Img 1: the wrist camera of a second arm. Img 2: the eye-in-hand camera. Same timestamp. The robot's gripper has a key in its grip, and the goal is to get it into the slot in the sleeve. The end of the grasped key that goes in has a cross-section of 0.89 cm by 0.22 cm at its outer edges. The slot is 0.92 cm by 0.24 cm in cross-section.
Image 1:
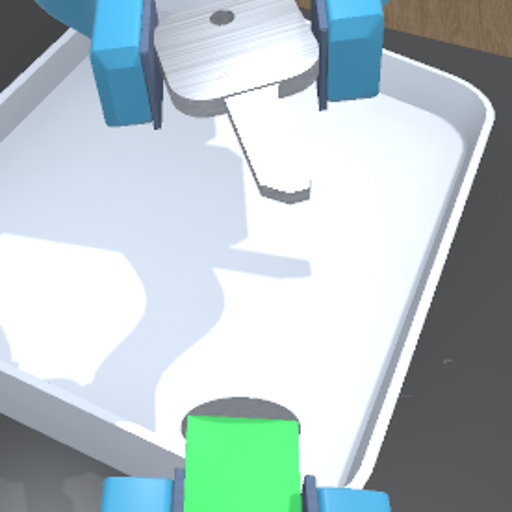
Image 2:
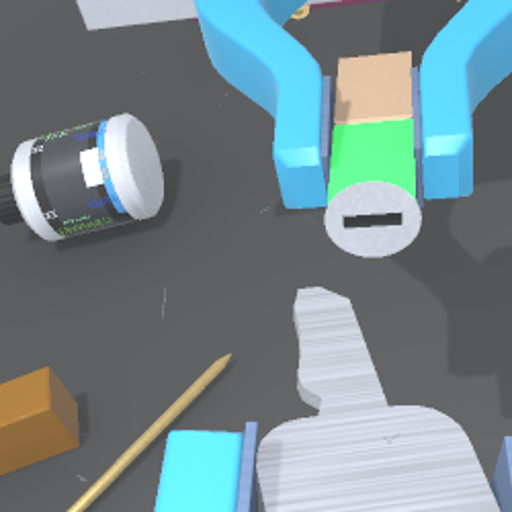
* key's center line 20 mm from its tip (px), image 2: (345, 410)
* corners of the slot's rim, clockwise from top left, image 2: (342, 216), (402, 212), (402, 224), (343, 228)
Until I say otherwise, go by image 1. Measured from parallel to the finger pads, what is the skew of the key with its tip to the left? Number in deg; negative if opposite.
-14
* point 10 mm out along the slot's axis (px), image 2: (371, 262)
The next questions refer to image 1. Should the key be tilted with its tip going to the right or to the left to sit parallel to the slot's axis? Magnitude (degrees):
left, 15 degrees
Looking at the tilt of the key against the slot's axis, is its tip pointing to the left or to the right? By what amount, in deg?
right, 15 degrees
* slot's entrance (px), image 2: (372, 220)
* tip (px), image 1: (299, 196)
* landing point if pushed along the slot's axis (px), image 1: (308, 378)
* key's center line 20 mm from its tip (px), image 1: (257, 103)
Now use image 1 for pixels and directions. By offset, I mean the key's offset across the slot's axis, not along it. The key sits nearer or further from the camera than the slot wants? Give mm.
Nearer, 10.9 mm.
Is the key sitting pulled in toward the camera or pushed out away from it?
Pulled in toward the camera, 10.9 mm.
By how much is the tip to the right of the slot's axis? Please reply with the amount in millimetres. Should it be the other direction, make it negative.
+8.2
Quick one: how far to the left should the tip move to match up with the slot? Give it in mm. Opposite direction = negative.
+8.2
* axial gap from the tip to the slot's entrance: 29.5 mm
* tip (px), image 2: (308, 294)
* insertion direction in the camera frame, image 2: [0.12, -0.71, 0.70]
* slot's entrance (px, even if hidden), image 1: (240, 430)
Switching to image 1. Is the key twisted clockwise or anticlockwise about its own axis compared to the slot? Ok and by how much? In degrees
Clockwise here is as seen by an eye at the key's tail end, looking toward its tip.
clockwise, 9 degrees
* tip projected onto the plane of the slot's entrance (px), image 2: (320, 160)
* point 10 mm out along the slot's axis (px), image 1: (240, 365)
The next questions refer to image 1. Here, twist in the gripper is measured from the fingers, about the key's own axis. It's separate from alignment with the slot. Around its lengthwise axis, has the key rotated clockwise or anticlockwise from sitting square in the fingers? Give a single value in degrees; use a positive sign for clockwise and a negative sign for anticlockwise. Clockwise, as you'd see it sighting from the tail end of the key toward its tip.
0
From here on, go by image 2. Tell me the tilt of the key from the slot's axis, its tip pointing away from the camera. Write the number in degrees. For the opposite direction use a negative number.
+1
